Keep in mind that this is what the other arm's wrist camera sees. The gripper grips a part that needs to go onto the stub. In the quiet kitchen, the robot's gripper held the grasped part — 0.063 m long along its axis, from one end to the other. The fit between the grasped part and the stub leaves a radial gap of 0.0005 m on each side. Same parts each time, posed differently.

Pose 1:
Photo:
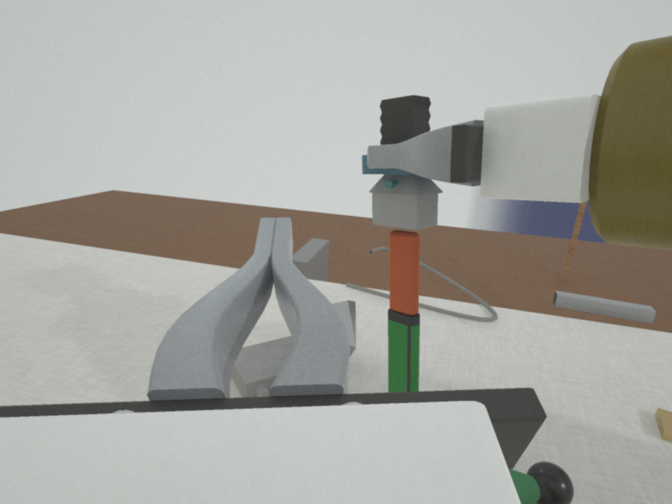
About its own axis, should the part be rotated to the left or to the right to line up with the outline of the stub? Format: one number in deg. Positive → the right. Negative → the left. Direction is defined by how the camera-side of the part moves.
0
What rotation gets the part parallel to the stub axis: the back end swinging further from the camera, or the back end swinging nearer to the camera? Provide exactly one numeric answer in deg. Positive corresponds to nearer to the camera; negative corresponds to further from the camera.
0

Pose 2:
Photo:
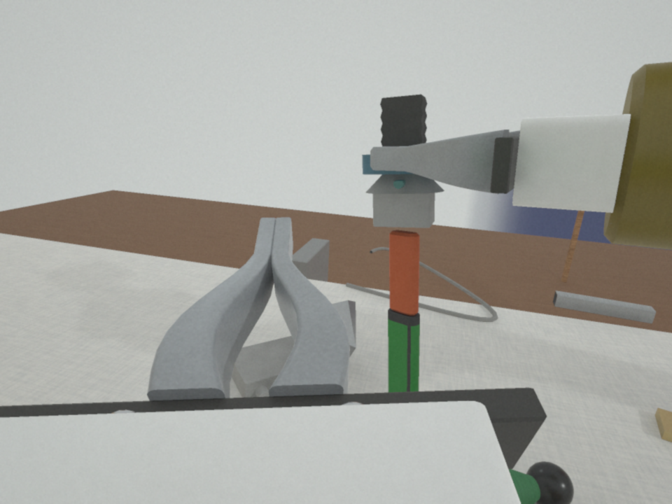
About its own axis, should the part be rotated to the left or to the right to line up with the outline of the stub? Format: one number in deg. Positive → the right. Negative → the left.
-24
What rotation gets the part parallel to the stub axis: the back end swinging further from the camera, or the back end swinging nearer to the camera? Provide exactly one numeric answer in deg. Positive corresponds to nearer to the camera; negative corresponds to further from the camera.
-1

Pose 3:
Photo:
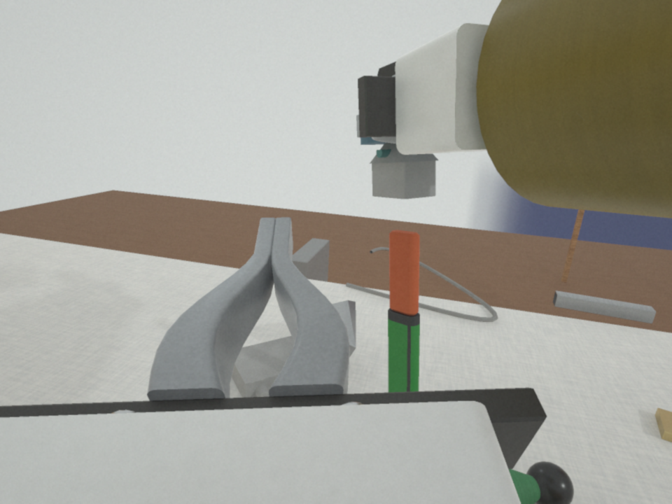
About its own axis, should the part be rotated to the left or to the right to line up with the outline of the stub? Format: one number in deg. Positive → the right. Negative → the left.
+17
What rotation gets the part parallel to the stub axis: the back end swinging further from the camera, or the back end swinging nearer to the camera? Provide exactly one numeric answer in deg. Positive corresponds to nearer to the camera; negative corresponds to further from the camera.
+1

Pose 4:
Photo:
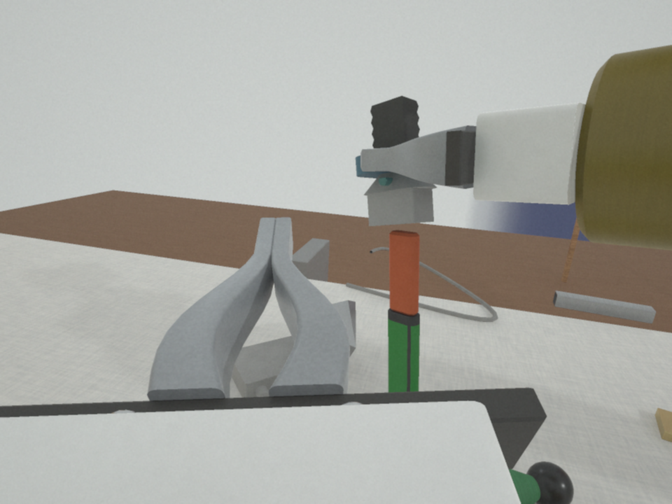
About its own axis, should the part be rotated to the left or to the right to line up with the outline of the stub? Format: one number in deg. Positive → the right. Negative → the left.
-2
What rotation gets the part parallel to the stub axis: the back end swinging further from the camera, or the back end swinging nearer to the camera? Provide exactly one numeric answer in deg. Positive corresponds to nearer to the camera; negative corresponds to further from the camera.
+10

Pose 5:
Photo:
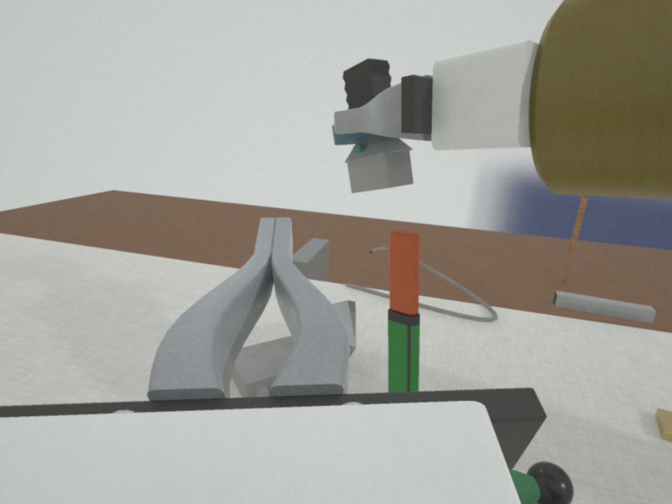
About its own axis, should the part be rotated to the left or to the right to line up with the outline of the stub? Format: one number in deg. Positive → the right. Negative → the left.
+6
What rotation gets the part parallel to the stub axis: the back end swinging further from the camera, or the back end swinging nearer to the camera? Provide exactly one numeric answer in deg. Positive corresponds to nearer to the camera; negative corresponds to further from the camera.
+4

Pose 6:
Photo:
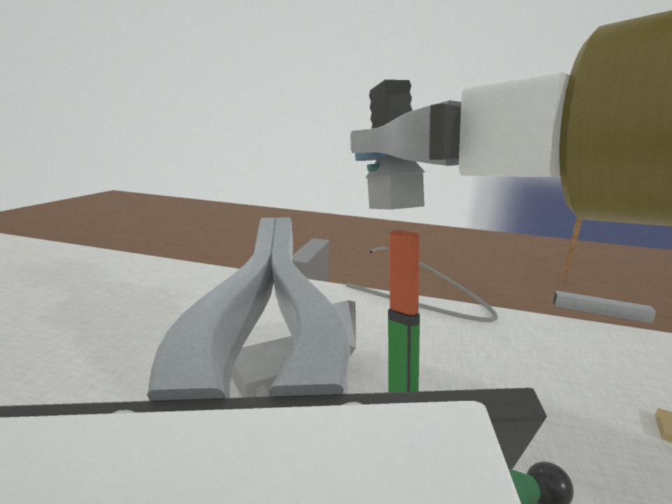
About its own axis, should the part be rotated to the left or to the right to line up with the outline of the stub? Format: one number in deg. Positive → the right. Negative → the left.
+27
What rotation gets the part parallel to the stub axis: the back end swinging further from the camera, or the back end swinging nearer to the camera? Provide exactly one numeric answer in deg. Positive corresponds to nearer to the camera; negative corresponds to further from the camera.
+4

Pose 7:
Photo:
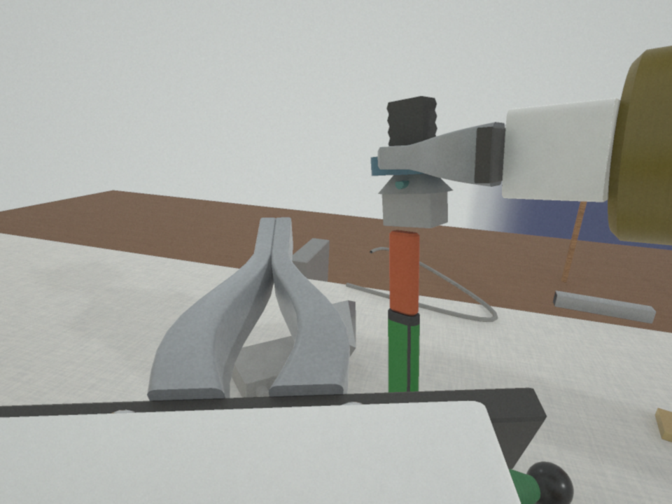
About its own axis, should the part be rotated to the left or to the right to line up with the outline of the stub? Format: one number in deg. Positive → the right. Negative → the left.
-4
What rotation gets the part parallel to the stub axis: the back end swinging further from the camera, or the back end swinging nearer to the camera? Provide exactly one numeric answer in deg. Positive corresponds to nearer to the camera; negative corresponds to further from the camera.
+1

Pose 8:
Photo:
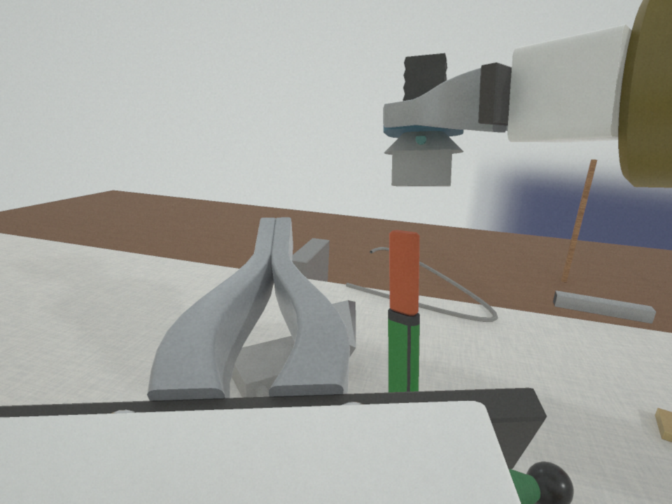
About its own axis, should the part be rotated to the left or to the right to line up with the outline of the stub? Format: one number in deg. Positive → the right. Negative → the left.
-28
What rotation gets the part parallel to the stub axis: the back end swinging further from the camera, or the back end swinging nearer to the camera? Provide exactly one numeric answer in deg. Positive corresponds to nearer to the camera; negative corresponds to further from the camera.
+5
